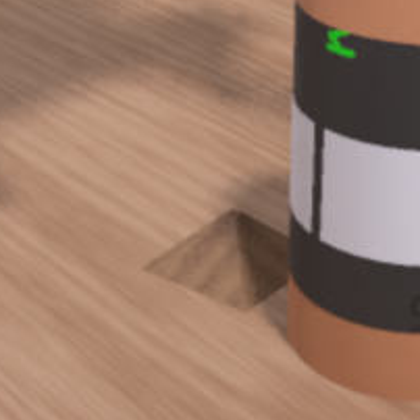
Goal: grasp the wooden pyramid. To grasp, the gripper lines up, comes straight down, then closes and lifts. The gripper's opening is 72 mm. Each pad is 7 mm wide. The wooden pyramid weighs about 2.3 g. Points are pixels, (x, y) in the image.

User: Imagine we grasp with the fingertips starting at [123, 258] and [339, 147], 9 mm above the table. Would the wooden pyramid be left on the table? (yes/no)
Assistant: yes
